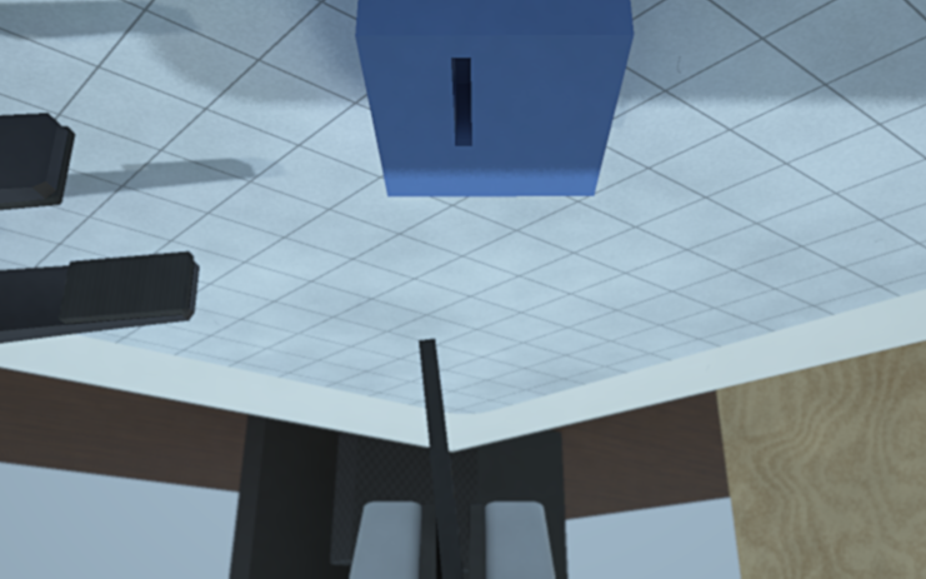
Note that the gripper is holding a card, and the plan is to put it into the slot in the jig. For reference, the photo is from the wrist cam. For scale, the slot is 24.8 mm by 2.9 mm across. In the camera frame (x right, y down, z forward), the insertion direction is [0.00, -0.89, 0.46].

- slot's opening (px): (462,105)
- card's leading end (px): (431,373)
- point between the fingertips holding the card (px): (455,545)
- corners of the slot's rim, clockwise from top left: (450,57), (471,57), (472,146), (455,146)
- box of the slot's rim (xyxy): [450, 57, 472, 146]
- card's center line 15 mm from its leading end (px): (444,489)
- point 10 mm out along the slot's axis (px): (462,160)
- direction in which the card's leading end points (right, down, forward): [-0.13, -0.85, 0.51]
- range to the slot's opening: 13.9 cm
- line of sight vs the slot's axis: 56°
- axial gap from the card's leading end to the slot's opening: 44.1 mm
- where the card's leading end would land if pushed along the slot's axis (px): (438,93)
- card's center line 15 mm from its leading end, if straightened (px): (429,492)
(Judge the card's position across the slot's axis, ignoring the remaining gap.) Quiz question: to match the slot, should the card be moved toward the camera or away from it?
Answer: Away from it
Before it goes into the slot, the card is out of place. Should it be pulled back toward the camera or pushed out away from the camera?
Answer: Pushed out
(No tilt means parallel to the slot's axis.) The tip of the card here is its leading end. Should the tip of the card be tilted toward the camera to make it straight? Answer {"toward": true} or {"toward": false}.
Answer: {"toward": true}
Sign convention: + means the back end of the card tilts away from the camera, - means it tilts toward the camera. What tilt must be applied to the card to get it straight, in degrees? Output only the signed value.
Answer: +4
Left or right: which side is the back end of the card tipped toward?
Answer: Right
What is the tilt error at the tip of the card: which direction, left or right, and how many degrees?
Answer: Left, 7°
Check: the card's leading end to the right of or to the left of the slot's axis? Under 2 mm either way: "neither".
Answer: left
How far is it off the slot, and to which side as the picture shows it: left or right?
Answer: 3.8 mm to the left
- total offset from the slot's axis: 5.0 mm
